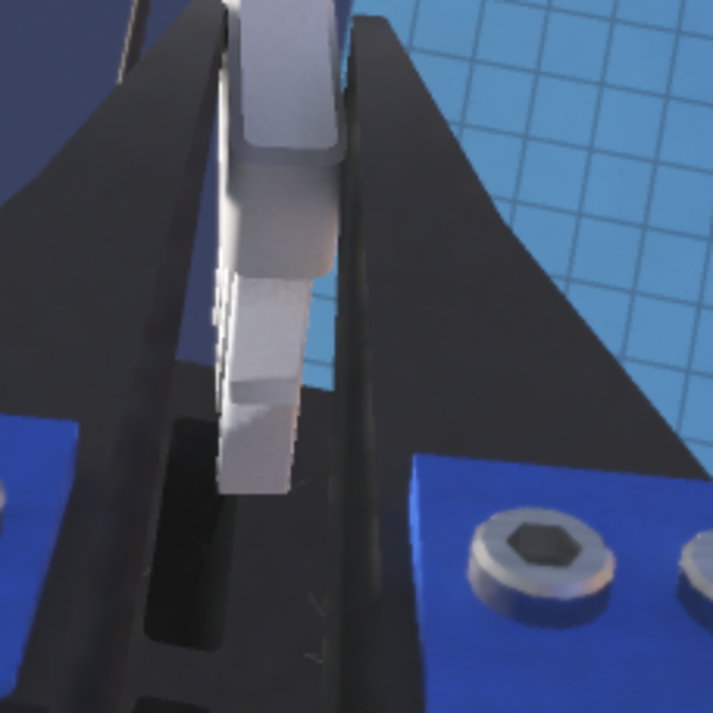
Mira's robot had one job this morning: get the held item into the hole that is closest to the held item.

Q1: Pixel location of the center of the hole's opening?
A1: x=196, y=527

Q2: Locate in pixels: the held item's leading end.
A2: x=249, y=396

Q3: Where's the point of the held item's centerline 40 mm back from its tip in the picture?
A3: x=281, y=73

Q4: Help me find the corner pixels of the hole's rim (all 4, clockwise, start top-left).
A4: x=173, y=414, x=245, y=428, x=222, y=654, x=141, y=639

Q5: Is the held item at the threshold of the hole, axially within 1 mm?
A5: No

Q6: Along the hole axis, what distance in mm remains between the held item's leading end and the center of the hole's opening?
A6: 13 mm

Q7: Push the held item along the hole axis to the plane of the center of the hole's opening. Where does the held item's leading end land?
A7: x=221, y=486

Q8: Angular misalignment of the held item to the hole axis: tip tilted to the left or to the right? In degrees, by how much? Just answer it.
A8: Right, 8°

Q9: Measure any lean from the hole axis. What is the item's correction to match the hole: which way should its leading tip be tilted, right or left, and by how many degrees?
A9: Left, 8 degrees

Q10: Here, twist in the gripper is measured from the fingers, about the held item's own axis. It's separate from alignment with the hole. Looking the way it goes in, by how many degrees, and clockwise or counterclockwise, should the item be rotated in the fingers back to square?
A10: It should be rotated 6° clockwise back to square.

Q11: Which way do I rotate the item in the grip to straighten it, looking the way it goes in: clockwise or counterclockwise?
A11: clockwise

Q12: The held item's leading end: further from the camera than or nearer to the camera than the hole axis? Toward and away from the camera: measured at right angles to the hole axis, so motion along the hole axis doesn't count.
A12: Further

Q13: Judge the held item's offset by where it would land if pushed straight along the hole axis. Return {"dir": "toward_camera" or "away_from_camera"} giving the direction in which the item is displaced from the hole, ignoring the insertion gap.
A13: {"dir": "away_from_camera"}

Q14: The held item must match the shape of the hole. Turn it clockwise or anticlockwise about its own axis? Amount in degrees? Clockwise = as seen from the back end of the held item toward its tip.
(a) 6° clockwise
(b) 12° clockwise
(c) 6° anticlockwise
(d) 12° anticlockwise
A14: a

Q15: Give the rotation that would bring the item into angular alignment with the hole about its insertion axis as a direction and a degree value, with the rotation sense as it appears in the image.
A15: clockwise 6 deg
